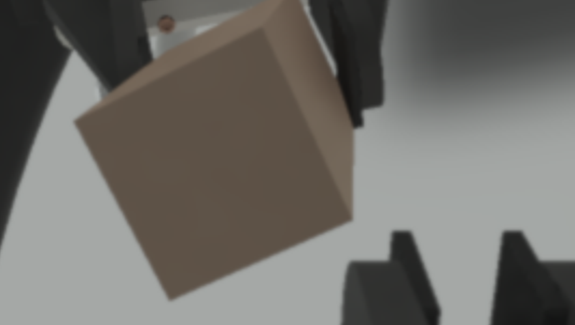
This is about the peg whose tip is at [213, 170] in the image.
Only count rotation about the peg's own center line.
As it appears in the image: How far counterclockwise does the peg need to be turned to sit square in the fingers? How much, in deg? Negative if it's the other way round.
-16

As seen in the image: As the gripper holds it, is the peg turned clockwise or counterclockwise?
counterclockwise

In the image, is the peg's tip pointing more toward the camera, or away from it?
toward

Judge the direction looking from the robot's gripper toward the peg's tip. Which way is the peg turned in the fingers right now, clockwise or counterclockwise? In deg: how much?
clockwise, 16°
